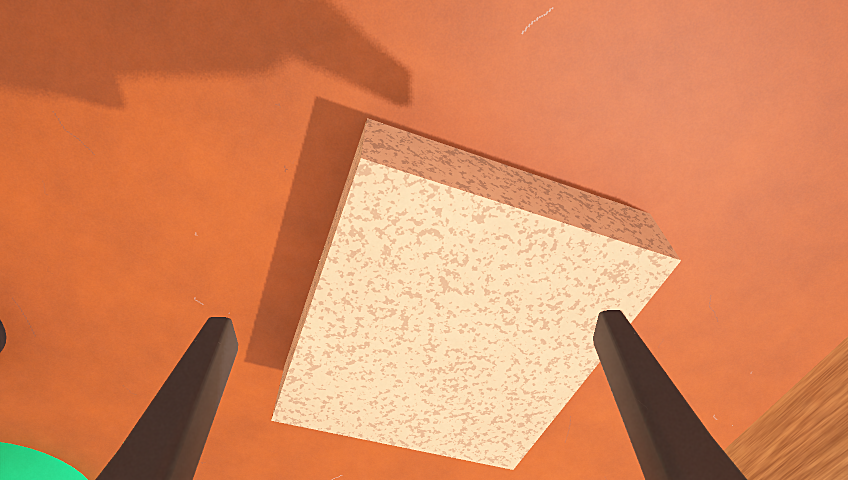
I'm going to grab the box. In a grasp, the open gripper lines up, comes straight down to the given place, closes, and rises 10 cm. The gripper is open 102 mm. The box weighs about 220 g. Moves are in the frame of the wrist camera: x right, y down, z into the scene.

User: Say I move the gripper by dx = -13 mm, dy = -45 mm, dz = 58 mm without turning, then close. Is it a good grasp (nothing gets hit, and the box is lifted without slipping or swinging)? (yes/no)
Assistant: no
